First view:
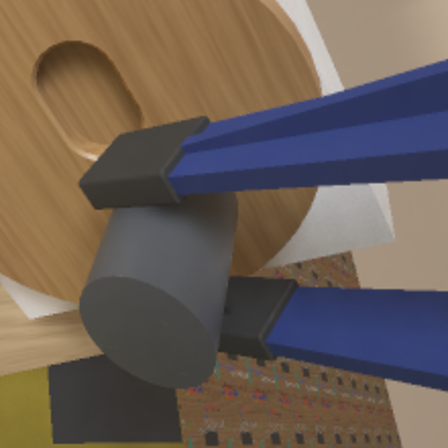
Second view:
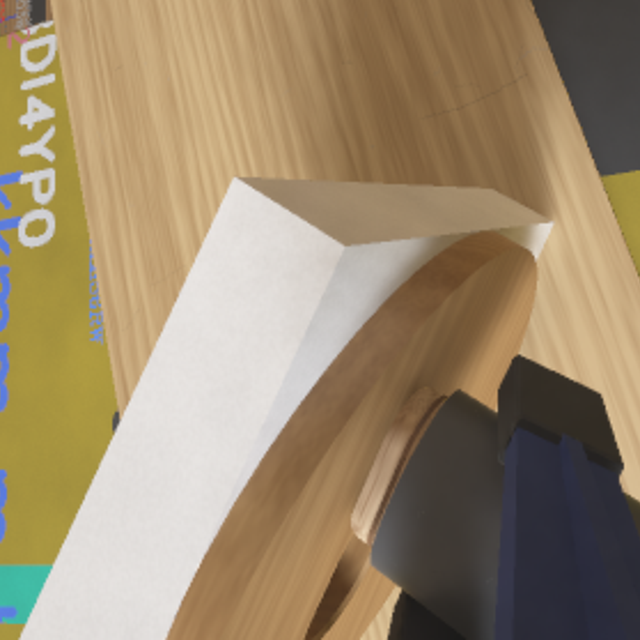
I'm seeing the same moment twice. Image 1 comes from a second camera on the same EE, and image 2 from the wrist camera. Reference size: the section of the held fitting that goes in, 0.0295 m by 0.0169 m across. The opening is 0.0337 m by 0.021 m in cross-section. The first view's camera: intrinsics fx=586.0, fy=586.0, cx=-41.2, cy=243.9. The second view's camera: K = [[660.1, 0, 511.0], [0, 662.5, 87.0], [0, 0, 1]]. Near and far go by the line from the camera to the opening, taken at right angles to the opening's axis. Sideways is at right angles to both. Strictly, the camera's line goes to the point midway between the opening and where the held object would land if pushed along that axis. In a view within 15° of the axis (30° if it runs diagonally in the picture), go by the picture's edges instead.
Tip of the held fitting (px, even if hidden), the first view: (185, 180)
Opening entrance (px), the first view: (87, 104)
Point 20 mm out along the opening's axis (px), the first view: (66, 145)
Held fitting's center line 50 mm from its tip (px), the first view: (149, 323)
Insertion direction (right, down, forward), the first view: [0.39, -0.64, 0.66]
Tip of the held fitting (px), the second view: (390, 455)
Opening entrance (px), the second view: (355, 563)
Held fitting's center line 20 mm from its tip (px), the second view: (477, 515)
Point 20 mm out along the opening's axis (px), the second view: (431, 627)
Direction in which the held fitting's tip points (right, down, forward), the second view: [-0.87, -0.37, 0.33]
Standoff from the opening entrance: 0.8 mm
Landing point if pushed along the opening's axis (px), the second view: (387, 452)
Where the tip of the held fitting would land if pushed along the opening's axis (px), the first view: (186, 178)
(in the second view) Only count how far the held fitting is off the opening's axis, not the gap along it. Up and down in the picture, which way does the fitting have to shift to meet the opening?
Down
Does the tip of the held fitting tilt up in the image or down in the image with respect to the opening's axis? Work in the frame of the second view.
Down
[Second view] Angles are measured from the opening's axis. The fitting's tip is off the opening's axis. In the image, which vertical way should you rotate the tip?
Up
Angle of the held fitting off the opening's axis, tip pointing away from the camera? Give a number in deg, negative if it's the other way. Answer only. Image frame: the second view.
-0.7
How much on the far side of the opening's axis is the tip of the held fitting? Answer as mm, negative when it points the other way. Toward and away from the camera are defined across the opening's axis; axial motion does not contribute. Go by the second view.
-27.3
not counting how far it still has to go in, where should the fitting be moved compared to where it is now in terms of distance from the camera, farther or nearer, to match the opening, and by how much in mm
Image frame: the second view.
farther, 27.3 mm
